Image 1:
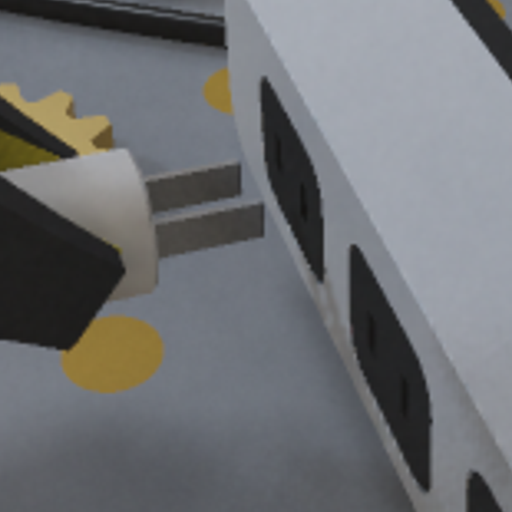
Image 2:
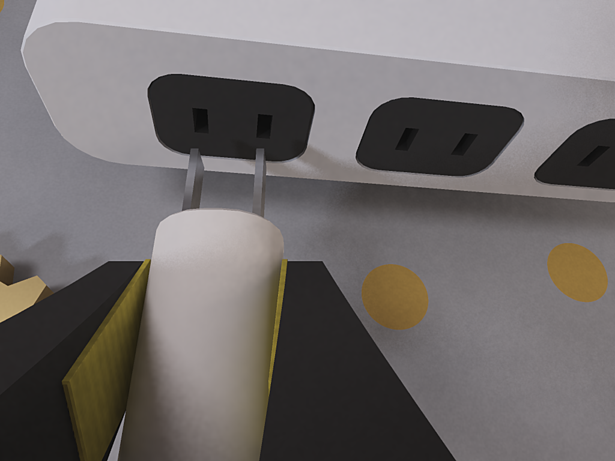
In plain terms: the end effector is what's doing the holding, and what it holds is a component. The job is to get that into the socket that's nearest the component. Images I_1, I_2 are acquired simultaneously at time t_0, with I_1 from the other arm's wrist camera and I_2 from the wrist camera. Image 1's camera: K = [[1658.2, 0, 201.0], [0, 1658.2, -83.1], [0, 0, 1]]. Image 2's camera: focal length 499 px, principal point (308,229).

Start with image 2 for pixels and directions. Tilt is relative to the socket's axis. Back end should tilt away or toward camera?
away
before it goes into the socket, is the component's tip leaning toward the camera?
no
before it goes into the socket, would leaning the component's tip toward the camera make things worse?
no
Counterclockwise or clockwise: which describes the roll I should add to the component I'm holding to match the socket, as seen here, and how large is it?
Clockwise, 8°.
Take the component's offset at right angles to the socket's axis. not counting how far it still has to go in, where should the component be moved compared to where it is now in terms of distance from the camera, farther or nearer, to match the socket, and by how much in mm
nearer, 2.0 mm
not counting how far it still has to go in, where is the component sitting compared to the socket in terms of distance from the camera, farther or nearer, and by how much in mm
farther, 2.0 mm
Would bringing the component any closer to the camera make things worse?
No
